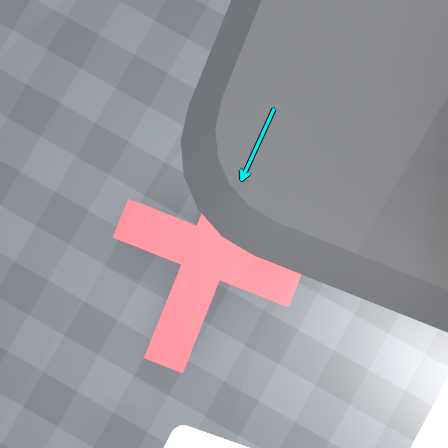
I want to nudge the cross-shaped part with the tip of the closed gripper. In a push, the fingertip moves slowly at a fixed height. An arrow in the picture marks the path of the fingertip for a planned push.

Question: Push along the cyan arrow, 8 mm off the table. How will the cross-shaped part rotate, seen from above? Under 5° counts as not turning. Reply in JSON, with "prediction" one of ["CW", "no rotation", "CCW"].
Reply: {"prediction": "no rotation"}
